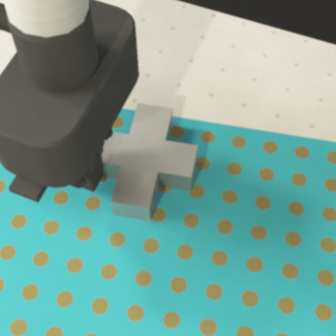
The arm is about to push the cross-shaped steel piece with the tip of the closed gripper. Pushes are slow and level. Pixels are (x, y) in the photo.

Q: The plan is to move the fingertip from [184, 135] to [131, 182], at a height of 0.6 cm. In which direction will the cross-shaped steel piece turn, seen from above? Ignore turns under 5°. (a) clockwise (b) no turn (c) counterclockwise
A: a
